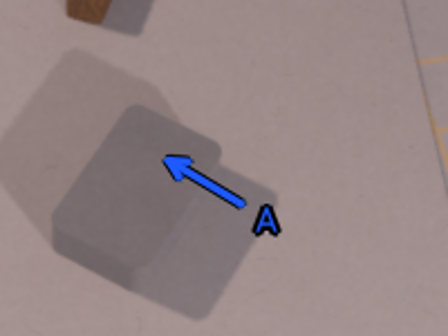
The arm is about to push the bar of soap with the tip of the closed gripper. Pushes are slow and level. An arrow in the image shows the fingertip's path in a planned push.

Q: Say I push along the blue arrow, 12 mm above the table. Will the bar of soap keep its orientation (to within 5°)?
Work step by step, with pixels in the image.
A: The push goes from [241, 203] to [168, 160].
In the image, it goes mostly left.
The center of mass is at [136, 197].
The push's line passes above the center of mass.
Pushing left, above the center of mass, turns it counterclockwise.
Answer: No
